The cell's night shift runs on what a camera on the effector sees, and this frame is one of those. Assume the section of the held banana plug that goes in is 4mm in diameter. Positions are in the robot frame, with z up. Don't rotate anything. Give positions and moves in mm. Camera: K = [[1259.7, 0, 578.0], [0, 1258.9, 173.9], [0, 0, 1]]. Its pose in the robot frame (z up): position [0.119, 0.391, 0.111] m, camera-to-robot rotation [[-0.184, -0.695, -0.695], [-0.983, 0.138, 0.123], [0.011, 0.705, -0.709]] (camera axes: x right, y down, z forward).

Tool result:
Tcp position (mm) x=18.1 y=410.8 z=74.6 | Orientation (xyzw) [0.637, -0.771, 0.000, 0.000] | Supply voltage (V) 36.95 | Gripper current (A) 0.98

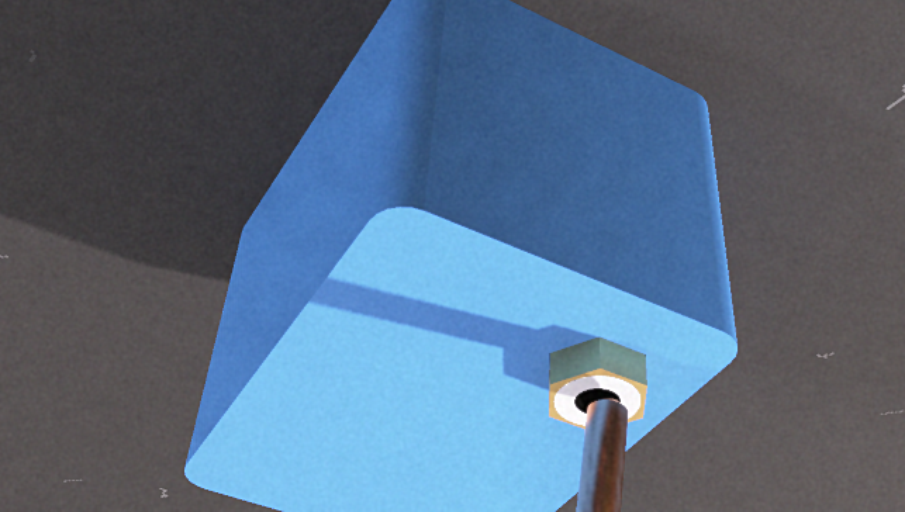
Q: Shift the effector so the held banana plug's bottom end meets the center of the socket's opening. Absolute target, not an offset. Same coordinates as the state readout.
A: x=16.8 y=412.1 z=72.9
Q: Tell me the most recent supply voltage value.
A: 36.95 V
